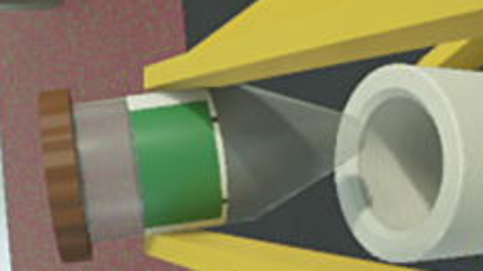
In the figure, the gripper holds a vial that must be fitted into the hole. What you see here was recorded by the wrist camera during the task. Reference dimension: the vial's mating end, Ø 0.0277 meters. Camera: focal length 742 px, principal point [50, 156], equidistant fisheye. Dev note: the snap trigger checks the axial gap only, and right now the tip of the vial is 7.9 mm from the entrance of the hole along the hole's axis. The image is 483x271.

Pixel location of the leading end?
[359, 134]
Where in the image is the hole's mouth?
[391, 163]
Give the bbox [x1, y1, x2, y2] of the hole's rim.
[351, 96, 437, 231]
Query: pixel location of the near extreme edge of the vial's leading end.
[365, 135]
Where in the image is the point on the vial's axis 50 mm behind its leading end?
[120, 168]
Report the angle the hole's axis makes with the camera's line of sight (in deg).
49°
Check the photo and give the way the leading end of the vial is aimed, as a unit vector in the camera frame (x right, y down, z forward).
[0.99, -0.14, -0.07]
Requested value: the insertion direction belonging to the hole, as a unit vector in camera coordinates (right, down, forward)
[0.97, 0.00, 0.26]
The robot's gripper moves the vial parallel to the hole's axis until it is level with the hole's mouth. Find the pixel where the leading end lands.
[387, 135]
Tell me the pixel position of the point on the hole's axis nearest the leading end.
[363, 163]
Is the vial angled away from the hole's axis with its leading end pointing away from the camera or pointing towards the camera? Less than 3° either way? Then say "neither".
towards
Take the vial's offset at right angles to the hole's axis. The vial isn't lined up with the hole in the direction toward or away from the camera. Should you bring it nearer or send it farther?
Nearer
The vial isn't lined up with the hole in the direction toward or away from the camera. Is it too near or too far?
Too far
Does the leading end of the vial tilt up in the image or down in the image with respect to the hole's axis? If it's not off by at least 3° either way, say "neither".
up
